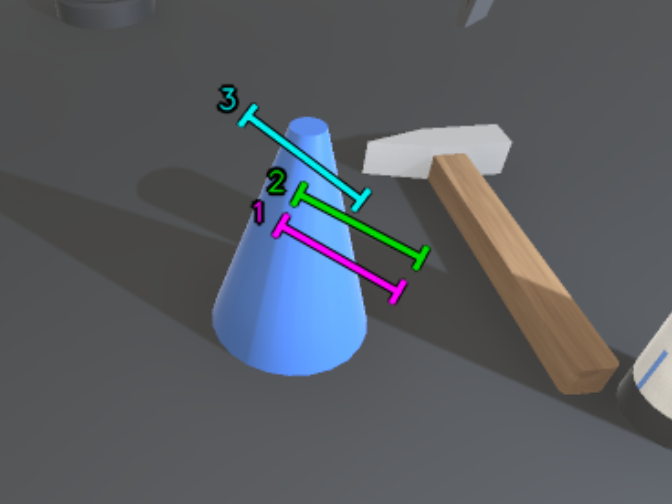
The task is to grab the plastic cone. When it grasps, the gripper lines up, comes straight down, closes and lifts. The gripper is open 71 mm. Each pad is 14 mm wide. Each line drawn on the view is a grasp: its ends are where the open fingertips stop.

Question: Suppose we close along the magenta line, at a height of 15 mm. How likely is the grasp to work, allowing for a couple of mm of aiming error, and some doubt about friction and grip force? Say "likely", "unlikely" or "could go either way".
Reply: unlikely
